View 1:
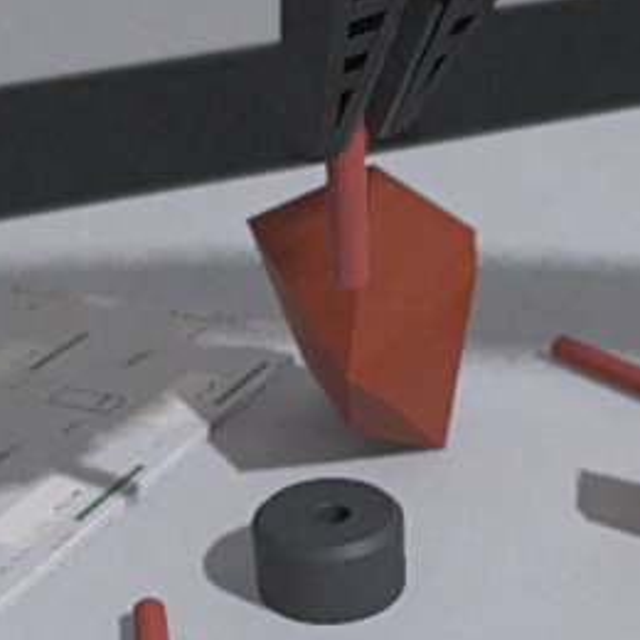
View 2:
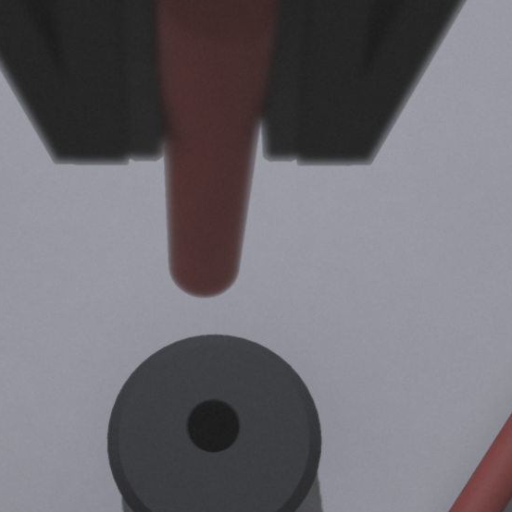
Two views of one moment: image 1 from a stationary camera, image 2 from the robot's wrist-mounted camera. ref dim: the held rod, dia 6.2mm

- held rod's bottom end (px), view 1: (349, 281)
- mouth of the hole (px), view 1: (332, 513)
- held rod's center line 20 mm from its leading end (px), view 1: (345, 161)
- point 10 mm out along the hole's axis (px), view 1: (329, 465)
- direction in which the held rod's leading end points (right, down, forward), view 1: [0.08, 0.81, 0.59]
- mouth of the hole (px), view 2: (213, 426)
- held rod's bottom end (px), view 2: (204, 265)
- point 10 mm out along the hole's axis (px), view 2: (211, 415)
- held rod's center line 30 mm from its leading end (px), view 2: (213, 88)
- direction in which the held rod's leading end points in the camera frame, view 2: [-0.03, 0.31, 0.95]
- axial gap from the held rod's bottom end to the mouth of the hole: 47 mm
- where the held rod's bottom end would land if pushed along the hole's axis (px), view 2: (214, 367)
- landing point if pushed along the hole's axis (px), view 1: (362, 528)
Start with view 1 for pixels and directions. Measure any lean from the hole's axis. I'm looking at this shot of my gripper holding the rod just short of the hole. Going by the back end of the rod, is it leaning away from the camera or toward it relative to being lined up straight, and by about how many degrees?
Toward the camera, 5°
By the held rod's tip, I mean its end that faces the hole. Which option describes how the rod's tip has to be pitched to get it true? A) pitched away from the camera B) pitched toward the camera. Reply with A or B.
B
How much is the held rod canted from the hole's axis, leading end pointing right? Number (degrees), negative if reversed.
-1
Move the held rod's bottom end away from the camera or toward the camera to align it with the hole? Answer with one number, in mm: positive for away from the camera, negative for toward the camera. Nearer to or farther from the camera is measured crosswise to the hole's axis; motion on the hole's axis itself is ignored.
6
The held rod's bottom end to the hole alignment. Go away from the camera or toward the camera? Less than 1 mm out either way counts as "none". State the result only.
away
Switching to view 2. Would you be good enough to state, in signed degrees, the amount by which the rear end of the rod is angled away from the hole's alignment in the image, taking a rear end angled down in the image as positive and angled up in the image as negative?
-4°
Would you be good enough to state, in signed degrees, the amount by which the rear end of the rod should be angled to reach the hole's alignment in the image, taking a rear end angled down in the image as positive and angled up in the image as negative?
+4°
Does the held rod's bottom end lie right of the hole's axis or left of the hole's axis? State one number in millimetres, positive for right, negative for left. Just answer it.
0
